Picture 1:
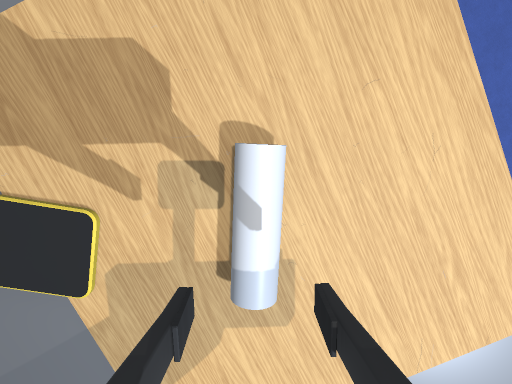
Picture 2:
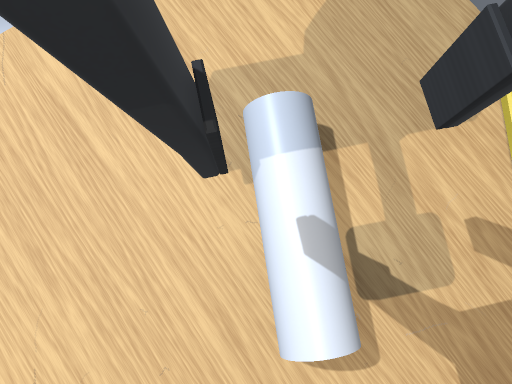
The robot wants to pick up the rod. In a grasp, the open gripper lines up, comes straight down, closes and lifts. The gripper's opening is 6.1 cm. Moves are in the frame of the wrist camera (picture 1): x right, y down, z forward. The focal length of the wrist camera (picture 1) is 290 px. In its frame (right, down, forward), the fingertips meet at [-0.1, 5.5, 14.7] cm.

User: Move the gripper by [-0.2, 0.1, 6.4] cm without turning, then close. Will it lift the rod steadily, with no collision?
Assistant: No.

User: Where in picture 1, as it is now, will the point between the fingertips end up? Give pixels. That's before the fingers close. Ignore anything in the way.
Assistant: [251, 268]

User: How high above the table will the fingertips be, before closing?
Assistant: 3.2 cm

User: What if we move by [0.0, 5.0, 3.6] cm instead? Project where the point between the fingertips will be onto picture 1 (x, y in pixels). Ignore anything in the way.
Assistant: [254, 357]

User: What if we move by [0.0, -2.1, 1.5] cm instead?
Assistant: [254, 252]

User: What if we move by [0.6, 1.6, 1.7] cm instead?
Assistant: [265, 316]

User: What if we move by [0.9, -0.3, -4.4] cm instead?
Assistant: [278, 337]

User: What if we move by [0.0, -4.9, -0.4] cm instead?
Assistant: [254, 203]

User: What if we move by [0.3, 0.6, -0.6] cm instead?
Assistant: [261, 315]
